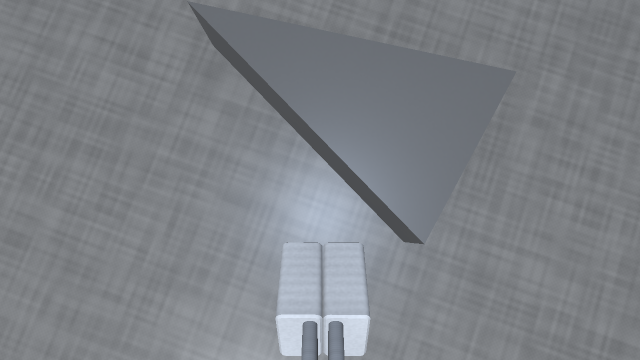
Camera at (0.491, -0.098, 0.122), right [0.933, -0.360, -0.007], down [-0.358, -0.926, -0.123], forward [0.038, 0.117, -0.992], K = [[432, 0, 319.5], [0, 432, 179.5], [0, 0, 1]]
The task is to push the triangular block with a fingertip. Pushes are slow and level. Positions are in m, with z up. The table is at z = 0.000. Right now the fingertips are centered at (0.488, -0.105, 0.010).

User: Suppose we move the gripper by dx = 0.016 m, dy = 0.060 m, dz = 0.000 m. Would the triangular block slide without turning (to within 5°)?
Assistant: No.
